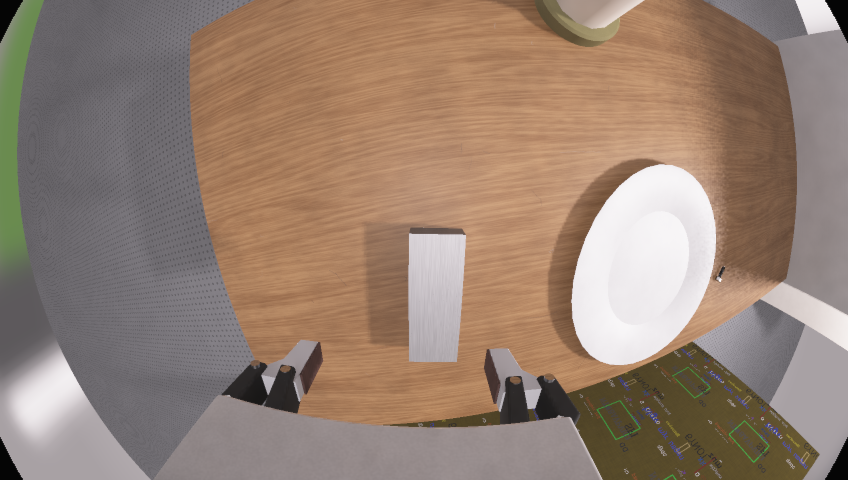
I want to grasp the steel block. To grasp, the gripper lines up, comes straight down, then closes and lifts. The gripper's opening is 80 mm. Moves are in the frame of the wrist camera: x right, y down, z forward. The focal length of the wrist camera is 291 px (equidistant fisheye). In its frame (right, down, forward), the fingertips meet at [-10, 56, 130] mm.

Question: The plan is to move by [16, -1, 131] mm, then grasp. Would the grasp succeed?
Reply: Yes.
